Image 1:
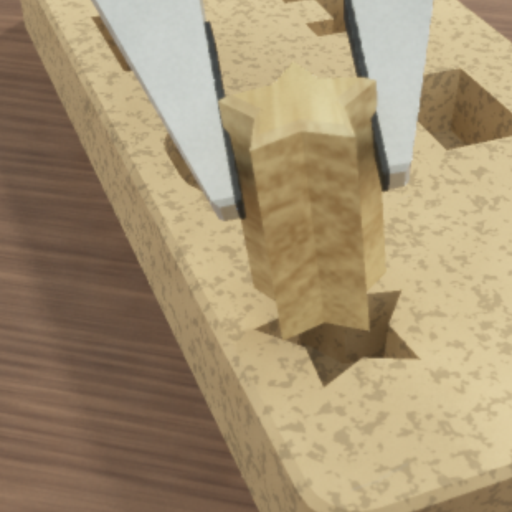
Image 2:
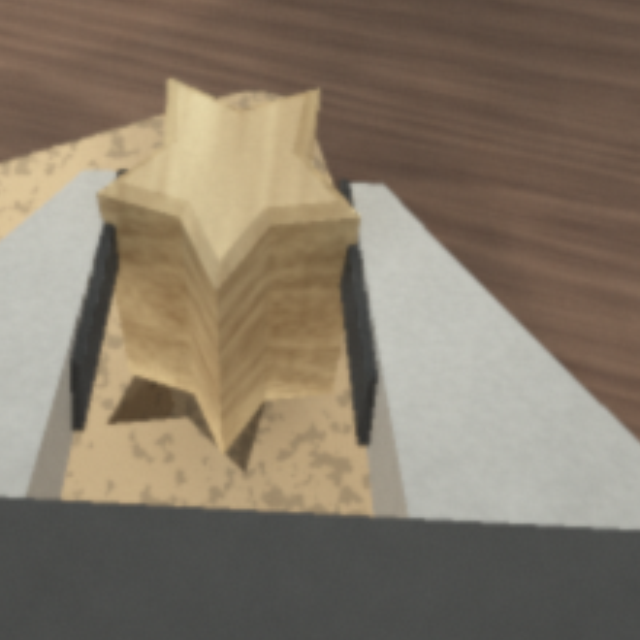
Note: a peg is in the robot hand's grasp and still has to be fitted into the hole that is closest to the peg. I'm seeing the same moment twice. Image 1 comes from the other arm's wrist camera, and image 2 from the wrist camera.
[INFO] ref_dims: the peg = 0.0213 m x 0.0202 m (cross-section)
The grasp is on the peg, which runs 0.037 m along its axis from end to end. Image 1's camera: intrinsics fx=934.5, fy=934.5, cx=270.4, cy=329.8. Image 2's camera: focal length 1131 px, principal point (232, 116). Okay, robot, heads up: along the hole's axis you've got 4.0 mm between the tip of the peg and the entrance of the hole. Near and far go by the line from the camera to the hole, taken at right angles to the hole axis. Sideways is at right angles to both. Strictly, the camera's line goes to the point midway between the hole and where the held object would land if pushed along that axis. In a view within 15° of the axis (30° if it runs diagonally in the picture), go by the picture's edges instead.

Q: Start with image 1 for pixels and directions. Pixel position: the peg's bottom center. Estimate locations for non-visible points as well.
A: (321, 299)

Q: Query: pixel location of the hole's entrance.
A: (341, 326)

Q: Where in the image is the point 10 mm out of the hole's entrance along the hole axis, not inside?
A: (345, 277)

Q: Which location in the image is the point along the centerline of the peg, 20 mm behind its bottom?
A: (309, 199)

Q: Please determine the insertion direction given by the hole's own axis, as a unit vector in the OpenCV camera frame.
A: [-0.02, 0.73, 0.68]

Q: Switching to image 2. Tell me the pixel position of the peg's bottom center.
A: (234, 357)

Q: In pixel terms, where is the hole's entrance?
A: (214, 353)

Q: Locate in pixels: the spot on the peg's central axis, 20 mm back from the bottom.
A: (233, 264)

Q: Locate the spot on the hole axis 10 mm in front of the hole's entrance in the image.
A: (198, 314)

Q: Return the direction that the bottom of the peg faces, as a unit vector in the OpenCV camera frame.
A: [0.01, 0.60, 0.80]

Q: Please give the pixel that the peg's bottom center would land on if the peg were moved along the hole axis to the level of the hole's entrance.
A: (240, 371)

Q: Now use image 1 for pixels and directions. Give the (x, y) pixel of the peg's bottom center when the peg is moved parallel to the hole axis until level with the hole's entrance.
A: (320, 318)

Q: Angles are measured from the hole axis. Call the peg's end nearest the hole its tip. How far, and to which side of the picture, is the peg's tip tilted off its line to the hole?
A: 8° to the right

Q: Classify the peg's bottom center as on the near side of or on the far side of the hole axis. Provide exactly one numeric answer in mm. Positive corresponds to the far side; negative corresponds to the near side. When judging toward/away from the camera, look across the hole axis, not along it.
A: +2

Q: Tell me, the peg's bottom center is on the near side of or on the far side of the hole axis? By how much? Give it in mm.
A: 2 mm to the far side

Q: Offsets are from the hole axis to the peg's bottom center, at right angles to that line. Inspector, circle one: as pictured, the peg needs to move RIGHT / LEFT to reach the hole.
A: Right

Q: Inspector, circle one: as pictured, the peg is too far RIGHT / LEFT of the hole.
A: Left

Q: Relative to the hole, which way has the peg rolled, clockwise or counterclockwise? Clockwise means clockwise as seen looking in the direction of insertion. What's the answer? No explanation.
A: Clockwise

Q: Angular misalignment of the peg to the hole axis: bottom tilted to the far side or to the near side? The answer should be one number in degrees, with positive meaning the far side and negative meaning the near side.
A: +3

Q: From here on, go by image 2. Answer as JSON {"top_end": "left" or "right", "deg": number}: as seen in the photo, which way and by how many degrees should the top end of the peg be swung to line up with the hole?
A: {"top_end": "left", "deg": 9}

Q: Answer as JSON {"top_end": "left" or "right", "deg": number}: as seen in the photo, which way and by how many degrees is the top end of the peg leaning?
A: {"top_end": "right", "deg": 9}
